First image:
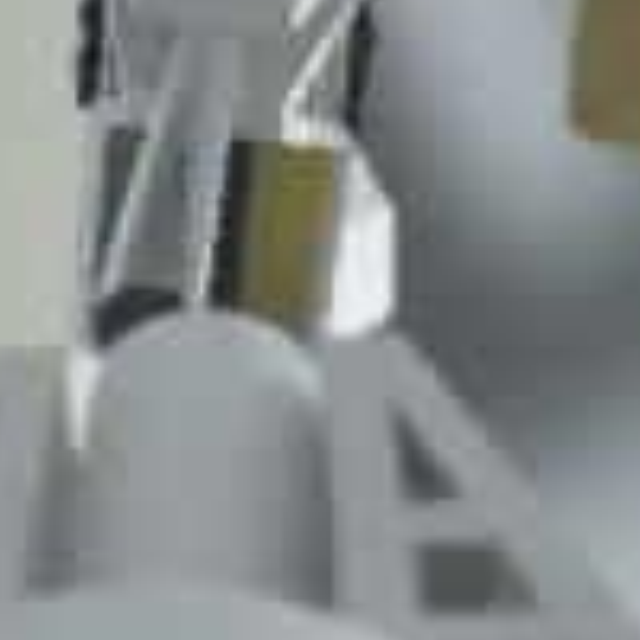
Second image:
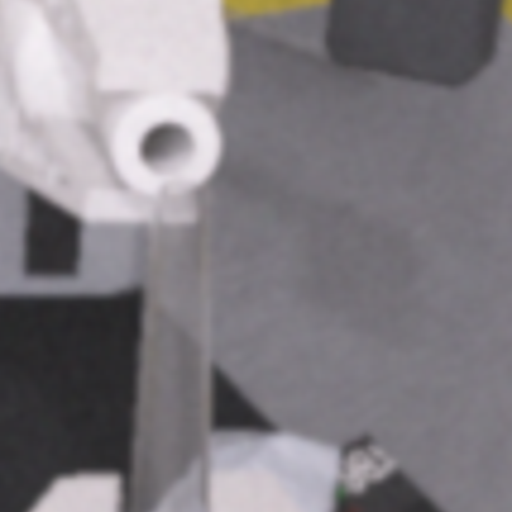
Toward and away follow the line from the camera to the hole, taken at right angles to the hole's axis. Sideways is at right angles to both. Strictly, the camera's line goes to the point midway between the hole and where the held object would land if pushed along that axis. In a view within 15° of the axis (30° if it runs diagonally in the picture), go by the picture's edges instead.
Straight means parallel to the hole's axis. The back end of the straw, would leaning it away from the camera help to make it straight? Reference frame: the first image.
No

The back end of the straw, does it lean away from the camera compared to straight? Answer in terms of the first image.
Yes

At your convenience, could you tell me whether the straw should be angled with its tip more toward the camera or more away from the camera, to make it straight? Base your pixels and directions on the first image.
Away

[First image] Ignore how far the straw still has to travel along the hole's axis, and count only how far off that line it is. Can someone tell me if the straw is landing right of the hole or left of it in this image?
It's landing left of it.

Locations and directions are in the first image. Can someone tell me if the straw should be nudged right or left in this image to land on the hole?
It should be nudged right.

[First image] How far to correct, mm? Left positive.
-4.6 mm
